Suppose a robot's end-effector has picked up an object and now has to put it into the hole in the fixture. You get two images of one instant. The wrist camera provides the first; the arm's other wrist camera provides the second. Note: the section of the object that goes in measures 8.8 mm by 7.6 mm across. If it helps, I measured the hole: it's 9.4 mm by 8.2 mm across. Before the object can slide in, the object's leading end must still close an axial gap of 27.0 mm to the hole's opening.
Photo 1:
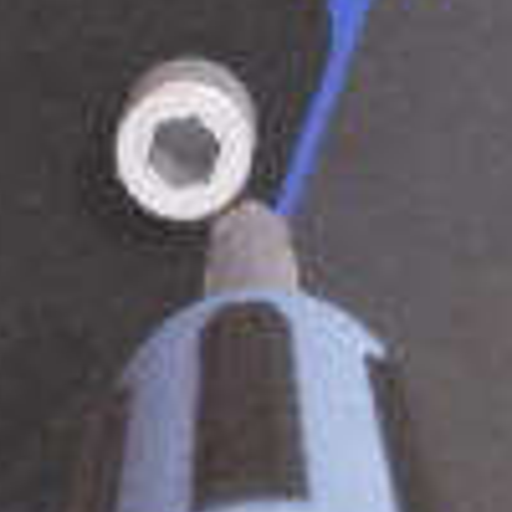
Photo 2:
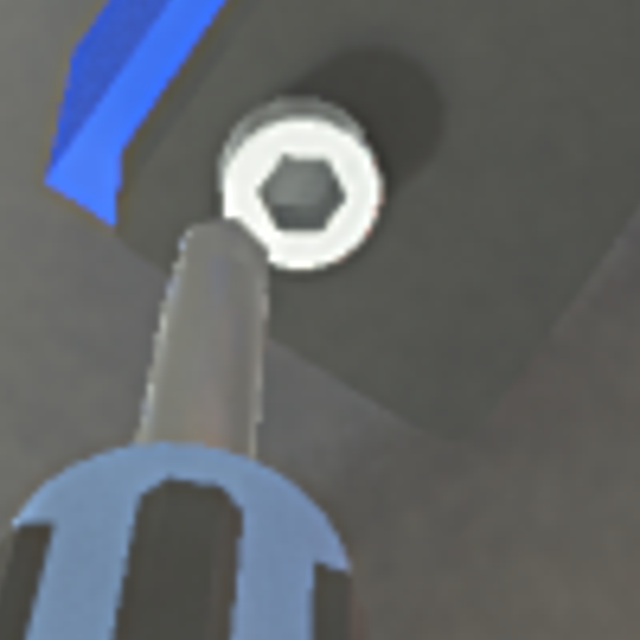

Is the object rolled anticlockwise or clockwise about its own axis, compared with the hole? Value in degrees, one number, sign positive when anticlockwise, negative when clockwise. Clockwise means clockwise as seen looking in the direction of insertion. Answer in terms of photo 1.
18
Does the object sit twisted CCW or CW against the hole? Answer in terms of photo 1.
It sits twisted 18° CCW.
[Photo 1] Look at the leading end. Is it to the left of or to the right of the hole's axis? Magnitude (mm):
8.6 mm right
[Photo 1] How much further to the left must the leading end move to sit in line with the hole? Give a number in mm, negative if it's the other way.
8.6
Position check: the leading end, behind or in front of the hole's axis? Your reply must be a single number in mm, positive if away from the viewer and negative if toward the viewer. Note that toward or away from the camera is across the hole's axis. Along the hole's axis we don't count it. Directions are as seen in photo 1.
-1.8
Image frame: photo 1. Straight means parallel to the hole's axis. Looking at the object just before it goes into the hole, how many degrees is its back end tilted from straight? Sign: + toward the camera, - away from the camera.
+8°
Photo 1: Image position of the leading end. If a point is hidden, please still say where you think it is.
(249, 241)
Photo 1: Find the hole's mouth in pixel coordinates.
(183, 152)
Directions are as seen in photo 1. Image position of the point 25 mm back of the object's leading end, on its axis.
(252, 316)
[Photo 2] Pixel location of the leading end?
(223, 256)
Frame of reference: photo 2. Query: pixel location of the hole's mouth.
(302, 194)
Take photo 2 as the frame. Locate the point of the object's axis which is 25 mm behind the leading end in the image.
(205, 379)
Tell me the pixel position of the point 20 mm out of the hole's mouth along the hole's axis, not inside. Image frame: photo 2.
(314, 249)
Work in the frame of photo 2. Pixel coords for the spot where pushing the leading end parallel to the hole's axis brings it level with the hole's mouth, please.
(217, 181)
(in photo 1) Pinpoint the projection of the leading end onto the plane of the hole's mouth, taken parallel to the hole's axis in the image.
(257, 146)
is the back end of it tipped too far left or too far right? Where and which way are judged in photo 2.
left
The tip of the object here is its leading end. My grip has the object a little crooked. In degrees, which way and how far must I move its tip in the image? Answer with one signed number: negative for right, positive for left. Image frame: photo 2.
4°
